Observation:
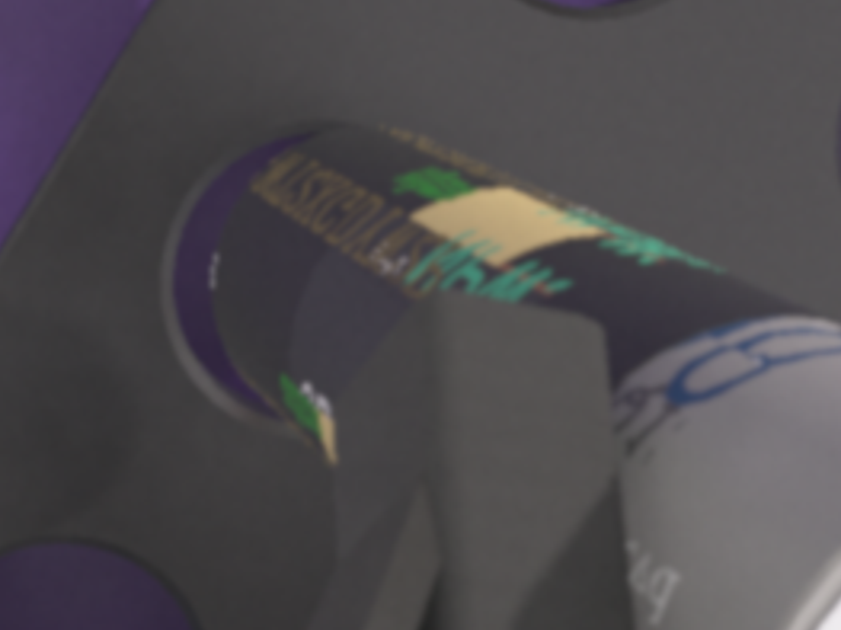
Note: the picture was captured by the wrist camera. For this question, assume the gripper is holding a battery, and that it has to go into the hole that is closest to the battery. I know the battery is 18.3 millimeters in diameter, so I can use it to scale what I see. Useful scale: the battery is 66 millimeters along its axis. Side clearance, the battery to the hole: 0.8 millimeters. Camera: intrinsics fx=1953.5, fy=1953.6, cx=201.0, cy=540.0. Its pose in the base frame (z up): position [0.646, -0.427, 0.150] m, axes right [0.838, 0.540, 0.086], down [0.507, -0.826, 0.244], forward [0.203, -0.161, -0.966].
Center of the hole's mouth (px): (319, 283)
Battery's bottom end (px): (356, 277)
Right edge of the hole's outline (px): (464, 281)
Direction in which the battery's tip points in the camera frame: [-0.23, -0.34, 0.91]
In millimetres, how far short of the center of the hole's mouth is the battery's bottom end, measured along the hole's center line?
Unclear from nearly end-on: probably 9 to 23 mm. A side view would help.
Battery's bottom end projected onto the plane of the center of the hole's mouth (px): (322, 253)
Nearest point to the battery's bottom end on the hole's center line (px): (353, 310)
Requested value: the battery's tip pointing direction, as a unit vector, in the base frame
[-0.18, 0.01, -0.98]
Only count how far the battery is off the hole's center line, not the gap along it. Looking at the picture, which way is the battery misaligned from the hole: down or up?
Up
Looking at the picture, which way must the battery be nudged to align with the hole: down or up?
Down
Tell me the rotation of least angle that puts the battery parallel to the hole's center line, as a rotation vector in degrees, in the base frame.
[0, -10, 0]
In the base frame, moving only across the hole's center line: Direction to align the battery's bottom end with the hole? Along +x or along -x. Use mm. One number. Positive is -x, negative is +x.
-0.9
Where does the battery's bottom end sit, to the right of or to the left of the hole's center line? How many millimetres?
0.2 mm right
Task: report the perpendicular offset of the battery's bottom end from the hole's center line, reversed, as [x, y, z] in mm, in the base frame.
[0.9, -1.7, 0.0]
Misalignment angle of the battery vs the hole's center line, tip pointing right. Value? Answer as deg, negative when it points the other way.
-8.5
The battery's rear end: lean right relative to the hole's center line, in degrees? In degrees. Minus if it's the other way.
8.5
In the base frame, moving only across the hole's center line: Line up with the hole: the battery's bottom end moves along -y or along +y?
-y
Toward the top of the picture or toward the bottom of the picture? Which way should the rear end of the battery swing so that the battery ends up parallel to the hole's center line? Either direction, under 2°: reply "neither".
Up
